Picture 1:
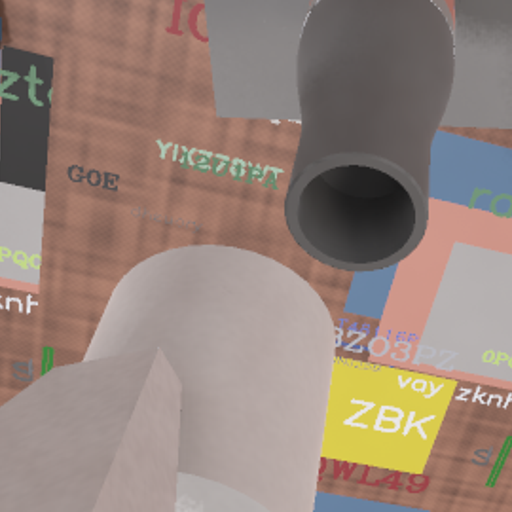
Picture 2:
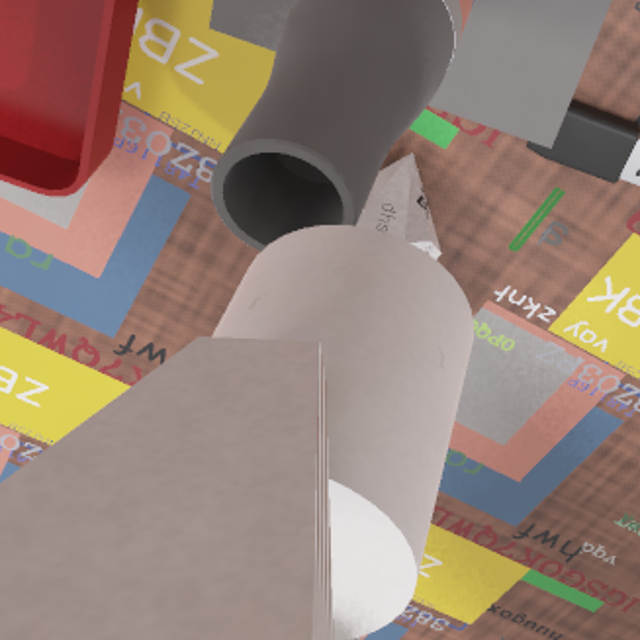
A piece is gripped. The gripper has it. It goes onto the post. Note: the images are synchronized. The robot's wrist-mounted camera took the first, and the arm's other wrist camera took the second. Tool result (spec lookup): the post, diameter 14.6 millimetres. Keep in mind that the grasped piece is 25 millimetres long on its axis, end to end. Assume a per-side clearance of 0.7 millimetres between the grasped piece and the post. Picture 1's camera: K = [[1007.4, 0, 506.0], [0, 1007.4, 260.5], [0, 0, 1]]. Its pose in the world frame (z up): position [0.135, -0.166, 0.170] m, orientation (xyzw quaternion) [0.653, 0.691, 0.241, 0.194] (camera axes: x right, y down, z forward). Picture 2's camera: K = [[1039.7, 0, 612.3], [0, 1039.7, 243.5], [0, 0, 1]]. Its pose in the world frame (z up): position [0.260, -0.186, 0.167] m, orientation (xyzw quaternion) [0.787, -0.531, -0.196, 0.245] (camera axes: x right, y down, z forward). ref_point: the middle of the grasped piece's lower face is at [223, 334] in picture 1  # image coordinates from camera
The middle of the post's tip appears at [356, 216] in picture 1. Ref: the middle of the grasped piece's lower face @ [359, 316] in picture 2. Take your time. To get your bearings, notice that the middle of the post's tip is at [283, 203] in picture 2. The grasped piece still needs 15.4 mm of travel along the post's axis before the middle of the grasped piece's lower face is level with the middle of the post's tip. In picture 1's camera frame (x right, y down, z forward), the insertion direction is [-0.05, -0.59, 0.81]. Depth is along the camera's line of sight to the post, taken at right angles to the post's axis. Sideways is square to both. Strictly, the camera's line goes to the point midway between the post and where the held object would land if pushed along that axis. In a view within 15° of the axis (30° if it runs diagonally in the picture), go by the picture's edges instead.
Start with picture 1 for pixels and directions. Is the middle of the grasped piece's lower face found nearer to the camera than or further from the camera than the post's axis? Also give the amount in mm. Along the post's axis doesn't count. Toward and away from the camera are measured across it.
further, 5 mm
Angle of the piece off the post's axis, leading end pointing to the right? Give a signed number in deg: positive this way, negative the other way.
0
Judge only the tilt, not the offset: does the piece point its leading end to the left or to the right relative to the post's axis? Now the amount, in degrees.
0°
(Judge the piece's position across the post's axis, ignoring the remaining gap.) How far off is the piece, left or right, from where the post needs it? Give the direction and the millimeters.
10 mm left
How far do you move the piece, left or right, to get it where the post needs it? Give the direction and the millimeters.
10 mm right
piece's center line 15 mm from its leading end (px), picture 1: [188, 457]
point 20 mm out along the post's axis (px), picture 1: [339, 344]
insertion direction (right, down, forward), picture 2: [0.05, -0.59, 0.80]
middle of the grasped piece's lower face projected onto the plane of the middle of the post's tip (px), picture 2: [397, 215]
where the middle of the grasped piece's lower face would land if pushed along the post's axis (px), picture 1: [250, 237]
